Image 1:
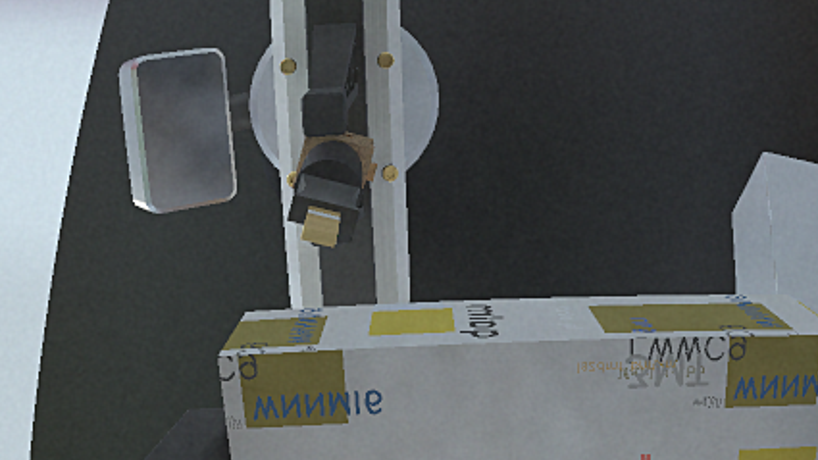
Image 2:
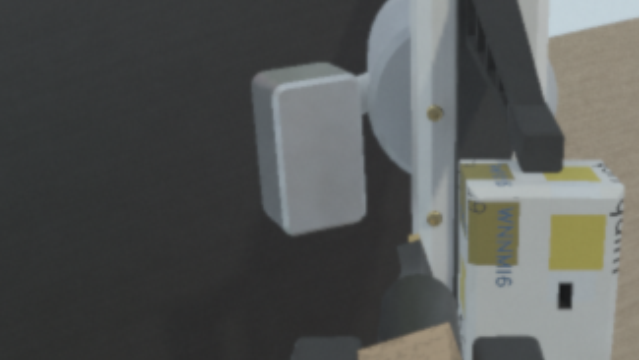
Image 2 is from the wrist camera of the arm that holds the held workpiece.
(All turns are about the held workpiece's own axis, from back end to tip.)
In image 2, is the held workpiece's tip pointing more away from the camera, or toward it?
Away

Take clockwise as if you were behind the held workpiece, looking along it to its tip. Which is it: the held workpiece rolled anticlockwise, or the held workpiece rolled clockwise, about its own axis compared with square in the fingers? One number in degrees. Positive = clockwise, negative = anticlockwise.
-18
